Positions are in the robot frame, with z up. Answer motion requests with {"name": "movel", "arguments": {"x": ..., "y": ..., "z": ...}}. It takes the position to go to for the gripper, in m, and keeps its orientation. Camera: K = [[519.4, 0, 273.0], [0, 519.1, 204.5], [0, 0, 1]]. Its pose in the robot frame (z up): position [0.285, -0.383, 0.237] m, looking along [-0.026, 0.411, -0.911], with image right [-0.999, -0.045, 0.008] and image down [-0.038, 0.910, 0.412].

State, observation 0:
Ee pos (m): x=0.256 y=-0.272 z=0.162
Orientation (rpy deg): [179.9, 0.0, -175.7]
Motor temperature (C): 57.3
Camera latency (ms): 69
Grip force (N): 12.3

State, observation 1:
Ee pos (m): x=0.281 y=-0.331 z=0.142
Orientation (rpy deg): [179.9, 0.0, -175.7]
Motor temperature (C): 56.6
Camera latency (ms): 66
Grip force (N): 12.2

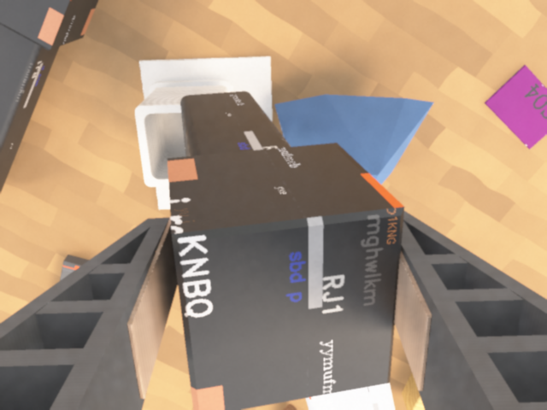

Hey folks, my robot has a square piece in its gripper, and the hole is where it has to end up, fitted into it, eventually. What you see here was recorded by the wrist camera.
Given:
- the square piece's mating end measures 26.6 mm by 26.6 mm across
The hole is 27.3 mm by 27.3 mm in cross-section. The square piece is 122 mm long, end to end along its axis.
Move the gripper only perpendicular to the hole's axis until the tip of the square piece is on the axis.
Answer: {"name": "movel", "arguments": {"x": 0.296, "y": -0.321, "z": 0.142}}

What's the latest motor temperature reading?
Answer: 56.6 C
